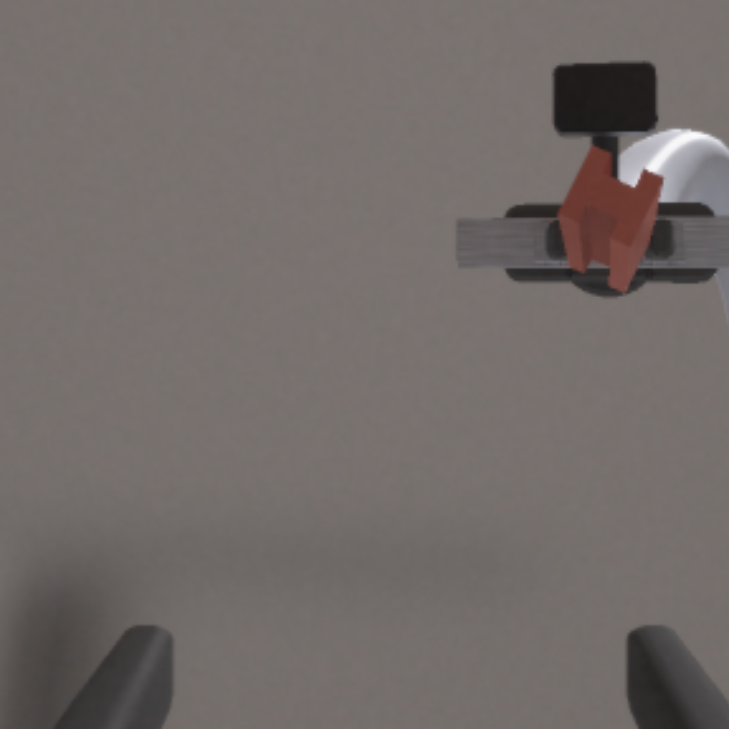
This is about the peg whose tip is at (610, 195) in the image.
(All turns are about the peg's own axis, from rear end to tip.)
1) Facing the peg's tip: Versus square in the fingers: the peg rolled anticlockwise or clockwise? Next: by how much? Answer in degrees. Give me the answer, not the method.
26.4° clockwise
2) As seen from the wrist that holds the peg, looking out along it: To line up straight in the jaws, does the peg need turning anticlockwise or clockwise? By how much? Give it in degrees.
26.4° clockwise
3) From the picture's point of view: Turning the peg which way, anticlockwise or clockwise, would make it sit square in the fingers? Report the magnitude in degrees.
26.4° anticlockwise
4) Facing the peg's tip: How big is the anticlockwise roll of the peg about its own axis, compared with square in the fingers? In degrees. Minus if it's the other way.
-26.4
